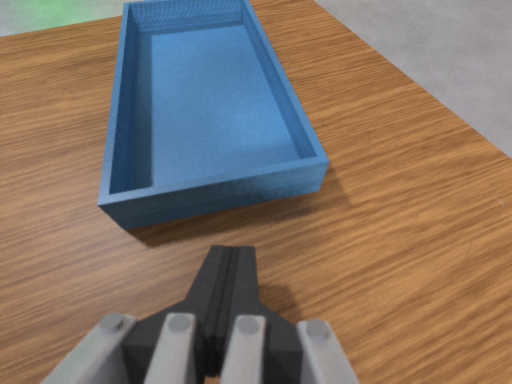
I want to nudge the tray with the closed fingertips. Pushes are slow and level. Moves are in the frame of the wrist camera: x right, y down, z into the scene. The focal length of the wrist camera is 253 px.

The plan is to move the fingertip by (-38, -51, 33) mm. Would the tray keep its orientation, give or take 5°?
No.
